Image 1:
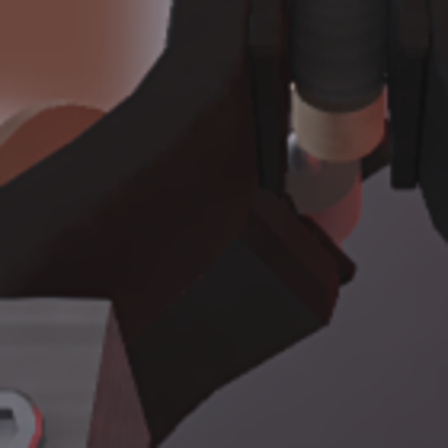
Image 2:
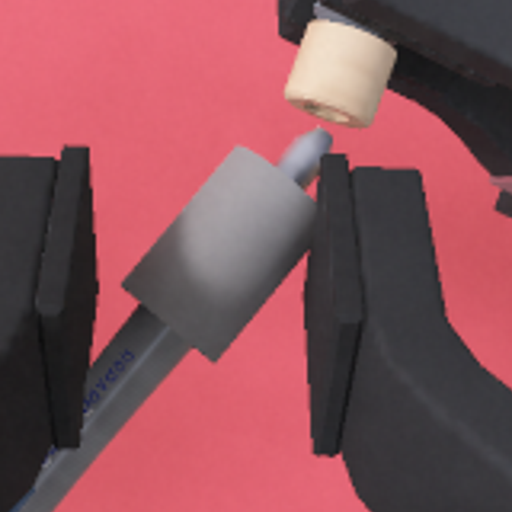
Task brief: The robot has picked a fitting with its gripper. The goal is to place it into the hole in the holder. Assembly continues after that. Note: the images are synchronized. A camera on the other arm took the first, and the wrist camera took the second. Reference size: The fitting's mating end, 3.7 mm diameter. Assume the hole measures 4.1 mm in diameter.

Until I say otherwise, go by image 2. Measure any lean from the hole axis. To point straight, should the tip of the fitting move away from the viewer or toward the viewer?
toward
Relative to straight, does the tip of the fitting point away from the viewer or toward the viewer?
away
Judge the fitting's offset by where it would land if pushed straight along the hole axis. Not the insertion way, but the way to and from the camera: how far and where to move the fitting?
3.3 mm farther from the camera
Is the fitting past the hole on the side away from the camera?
No
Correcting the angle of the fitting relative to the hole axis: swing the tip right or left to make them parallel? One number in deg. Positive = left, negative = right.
+20
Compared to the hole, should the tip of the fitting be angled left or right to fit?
Left.
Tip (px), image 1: (303, 140)
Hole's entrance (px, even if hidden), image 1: (338, 128)
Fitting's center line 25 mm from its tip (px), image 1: (315, 210)
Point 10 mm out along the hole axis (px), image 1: (338, 191)
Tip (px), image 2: (326, 133)
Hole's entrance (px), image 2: (326, 113)
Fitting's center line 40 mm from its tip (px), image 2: (31, 487)
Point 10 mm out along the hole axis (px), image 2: (289, 215)
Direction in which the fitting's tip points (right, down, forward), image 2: [0.64, -0.77, 0.09]
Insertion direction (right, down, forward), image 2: [0.34, -0.94, 0.03]
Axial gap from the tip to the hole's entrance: 2.3 mm
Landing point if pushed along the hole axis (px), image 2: (335, 108)
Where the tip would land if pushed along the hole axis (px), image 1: (303, 125)
